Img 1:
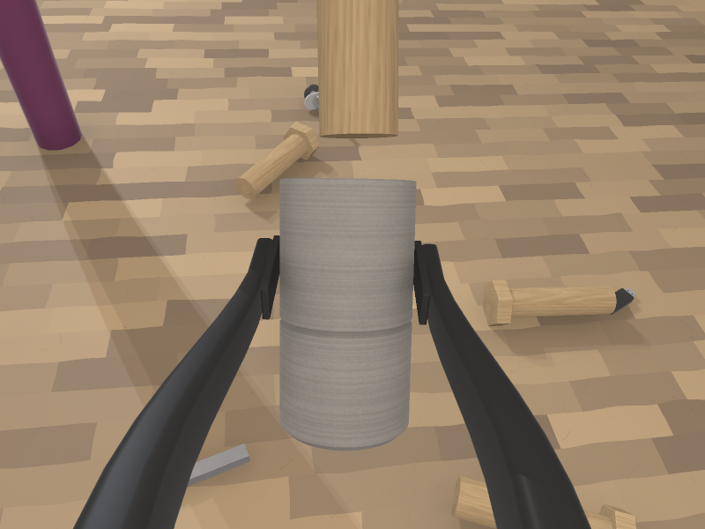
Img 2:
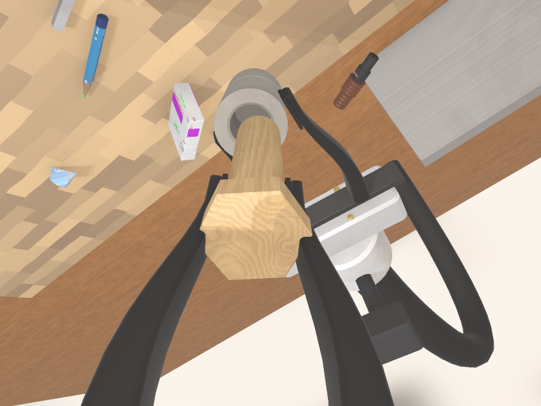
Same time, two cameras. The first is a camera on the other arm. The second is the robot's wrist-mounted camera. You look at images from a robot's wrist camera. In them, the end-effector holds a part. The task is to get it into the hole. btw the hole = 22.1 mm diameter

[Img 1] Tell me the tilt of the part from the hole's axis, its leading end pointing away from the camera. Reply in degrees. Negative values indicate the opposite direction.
2
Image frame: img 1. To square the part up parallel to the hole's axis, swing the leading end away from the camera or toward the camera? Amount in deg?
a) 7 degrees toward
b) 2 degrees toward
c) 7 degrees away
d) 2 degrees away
b
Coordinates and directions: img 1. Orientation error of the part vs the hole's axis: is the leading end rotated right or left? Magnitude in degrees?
Right, 2 degrees
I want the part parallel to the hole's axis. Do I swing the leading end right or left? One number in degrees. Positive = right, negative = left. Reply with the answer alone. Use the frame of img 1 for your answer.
-2
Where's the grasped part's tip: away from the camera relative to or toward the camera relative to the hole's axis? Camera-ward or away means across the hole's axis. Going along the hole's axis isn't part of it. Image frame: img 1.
Toward
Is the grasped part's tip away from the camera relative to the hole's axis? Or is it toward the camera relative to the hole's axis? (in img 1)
Toward
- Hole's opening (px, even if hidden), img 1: (348, 180)
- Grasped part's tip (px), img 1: (358, 136)
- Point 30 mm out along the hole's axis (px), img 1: (349, 69)
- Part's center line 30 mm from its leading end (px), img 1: (357, 19)
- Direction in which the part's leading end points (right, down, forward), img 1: [0.01, 0.98, 0.17]
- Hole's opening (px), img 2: (250, 126)
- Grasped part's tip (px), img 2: (258, 136)
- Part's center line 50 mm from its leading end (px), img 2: (256, 180)
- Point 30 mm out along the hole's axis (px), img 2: (248, 144)
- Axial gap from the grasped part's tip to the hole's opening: 11.8 mm
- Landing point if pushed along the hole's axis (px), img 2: (259, 130)
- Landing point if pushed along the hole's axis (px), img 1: (358, 179)
